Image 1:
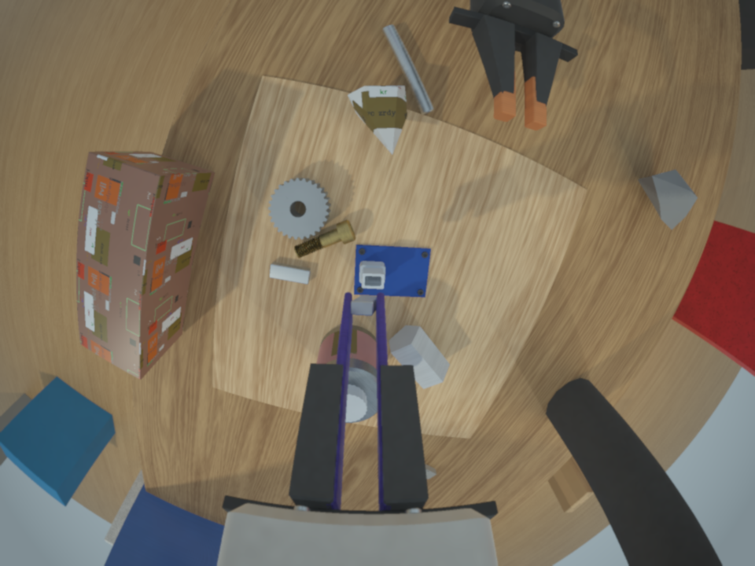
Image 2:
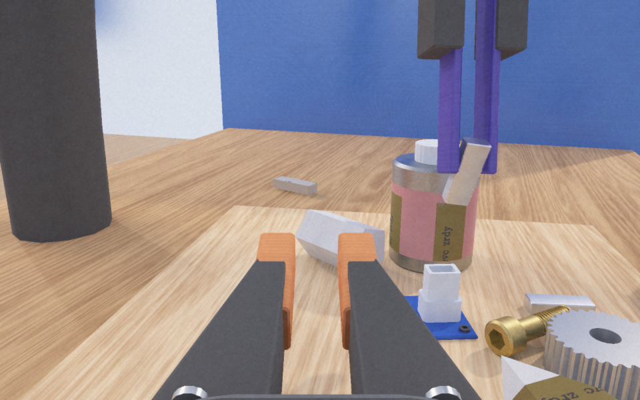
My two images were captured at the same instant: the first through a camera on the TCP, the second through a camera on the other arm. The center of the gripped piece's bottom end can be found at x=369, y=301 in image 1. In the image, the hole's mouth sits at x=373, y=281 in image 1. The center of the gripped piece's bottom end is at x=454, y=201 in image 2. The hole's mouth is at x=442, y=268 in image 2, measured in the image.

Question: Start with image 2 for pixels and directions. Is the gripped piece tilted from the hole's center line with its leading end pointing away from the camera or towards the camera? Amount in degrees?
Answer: 13° away
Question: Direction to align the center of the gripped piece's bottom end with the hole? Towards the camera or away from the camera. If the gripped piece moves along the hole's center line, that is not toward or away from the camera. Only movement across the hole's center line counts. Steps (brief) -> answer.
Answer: Image 2: leading end at x=454, y=201, hole at x=442, y=268
Image 1: leading end at x=369, y=301, hole at x=373, y=281
Let g be the gap along the axis, d the offset away from image 2's camera, and s the offset to the right in image 2
s ≈ 3.6 mm
In image 2 it looks 36.2 mm out along the axis: 0.91 g + 0.41 d = 36.2
In image 1 it looks 13.3 mm out along the axis: 0.33 g + 0.83 d - 0.44 s = 13.3
Solving: g = 38.6 mm, d = 2.6 mm
Final answer: Towards
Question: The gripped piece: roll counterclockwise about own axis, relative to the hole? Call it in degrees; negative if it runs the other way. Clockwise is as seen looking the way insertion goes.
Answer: 3
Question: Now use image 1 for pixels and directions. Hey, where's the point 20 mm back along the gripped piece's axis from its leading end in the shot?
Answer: x=365, y=305
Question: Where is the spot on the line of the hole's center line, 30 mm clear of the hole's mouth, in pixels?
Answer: x=374, y=295
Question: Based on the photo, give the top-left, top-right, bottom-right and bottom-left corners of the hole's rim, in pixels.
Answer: x=365, y=275, x=381, y=276, x=381, y=286, x=364, y=285
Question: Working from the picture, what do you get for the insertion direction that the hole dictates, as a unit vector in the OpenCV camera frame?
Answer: [-0.05, -0.34, 0.94]
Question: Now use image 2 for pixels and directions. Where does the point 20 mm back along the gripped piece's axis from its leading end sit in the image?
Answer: x=467, y=168
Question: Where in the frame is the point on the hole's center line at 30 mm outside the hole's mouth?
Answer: x=446, y=217
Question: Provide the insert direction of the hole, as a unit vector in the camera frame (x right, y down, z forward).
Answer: [0.00, 0.96, 0.29]
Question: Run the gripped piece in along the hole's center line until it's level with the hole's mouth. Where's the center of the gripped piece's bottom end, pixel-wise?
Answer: x=449, y=267
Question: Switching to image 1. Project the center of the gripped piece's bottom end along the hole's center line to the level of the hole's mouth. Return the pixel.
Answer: x=367, y=282
